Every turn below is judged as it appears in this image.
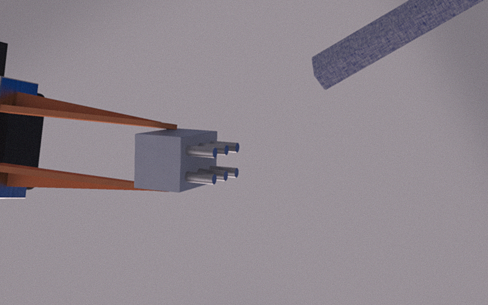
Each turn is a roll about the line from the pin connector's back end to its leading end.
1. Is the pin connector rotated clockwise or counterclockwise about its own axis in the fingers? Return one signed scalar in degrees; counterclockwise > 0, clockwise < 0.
+8.5
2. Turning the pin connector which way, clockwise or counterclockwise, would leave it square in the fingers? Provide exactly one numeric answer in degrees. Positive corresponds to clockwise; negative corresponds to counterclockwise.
+8.5
